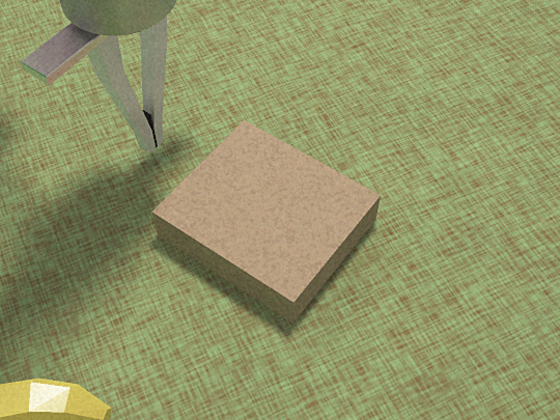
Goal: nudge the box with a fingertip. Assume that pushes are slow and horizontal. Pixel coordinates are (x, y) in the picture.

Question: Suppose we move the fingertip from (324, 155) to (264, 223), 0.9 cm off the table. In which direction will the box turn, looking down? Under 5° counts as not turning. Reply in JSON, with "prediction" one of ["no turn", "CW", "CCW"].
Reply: {"prediction": "no turn"}
